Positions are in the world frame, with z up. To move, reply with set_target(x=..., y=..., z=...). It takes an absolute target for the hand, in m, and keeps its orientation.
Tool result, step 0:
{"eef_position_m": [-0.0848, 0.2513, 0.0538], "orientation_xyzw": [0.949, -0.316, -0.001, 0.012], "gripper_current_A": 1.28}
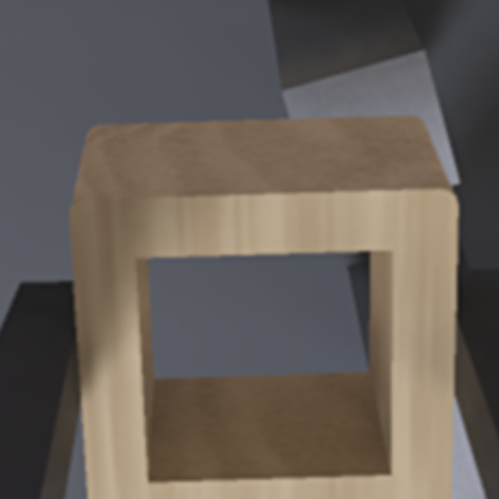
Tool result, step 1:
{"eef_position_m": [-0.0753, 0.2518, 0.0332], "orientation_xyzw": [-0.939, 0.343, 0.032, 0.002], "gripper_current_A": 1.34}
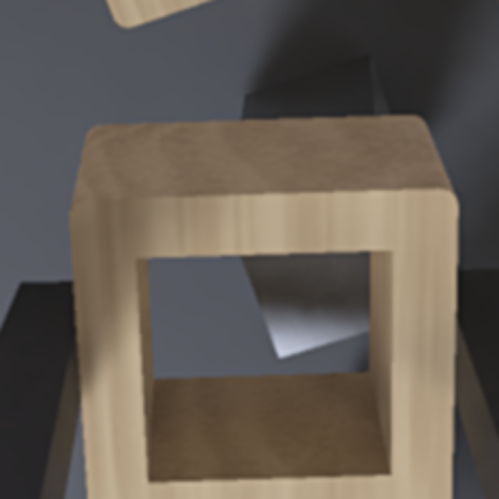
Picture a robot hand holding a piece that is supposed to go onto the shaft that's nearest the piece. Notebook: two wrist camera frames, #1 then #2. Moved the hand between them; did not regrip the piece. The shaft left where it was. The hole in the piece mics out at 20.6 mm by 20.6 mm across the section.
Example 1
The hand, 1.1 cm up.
set_target(x=-0.0753, y=0.2518, z=0.0442)
